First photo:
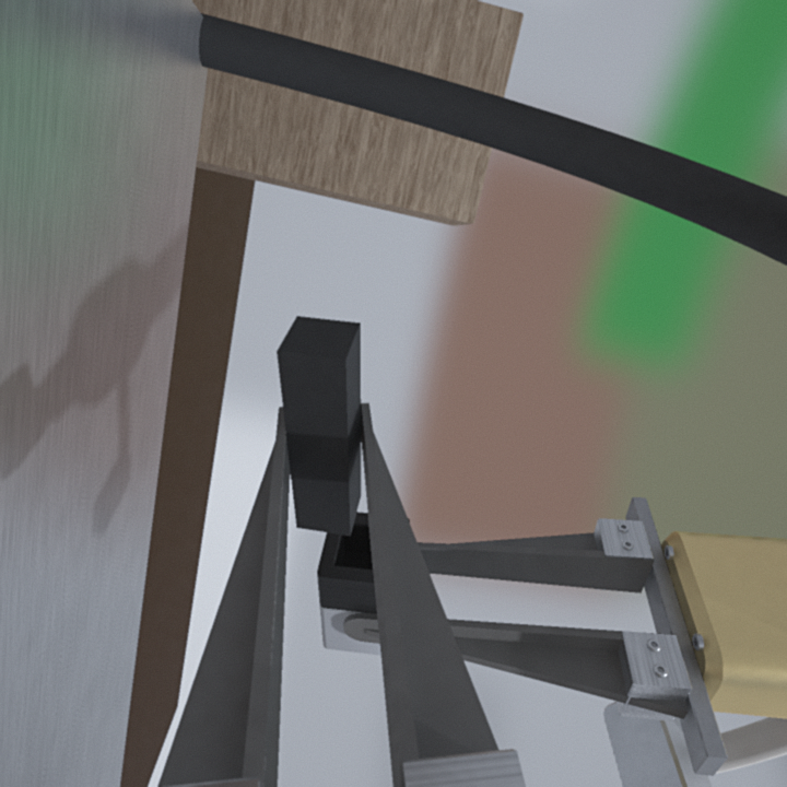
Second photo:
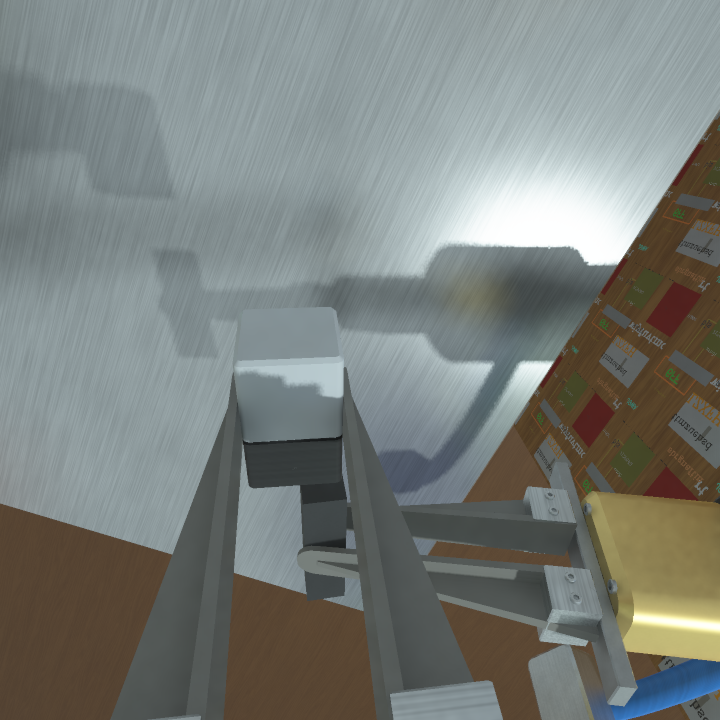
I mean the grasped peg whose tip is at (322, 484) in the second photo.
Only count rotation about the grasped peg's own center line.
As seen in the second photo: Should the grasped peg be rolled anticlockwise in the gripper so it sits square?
no
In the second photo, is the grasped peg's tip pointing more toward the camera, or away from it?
toward
